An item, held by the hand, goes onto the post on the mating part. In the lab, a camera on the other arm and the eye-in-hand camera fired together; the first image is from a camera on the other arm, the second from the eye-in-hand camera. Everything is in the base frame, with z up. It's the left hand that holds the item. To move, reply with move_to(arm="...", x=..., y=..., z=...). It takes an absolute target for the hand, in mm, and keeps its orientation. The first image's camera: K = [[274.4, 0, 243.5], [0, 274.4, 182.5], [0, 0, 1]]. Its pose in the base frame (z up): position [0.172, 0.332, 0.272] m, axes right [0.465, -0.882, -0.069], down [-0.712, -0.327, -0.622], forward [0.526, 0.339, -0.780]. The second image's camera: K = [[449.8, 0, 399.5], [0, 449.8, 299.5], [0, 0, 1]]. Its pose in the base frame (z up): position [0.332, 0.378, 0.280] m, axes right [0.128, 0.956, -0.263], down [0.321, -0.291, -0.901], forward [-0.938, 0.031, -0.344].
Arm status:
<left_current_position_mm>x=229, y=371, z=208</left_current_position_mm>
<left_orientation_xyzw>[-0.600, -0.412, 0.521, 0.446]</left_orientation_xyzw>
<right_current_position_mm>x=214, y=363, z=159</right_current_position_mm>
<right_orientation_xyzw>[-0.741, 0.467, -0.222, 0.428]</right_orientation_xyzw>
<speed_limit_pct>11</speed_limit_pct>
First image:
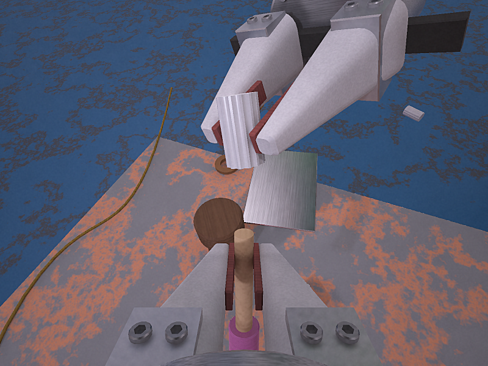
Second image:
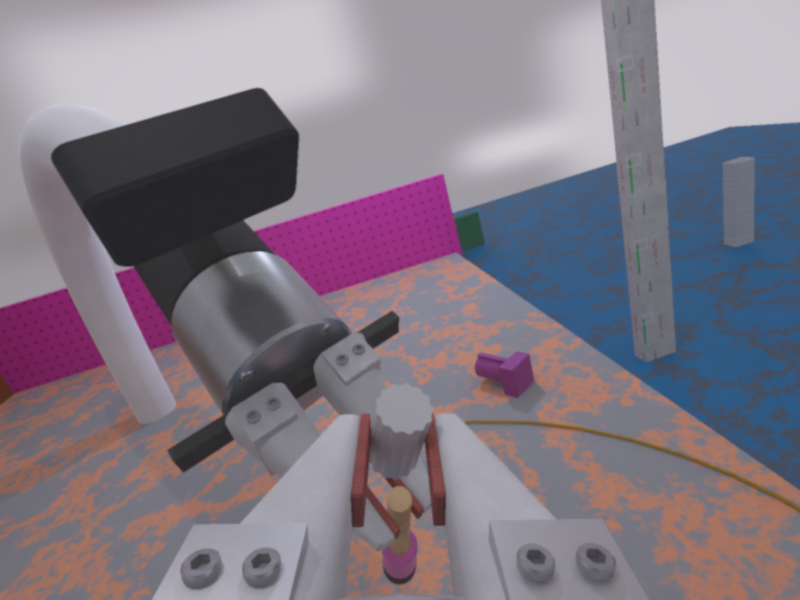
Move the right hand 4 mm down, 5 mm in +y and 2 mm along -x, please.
move_to(arm="right", x=212, y=368, z=155)
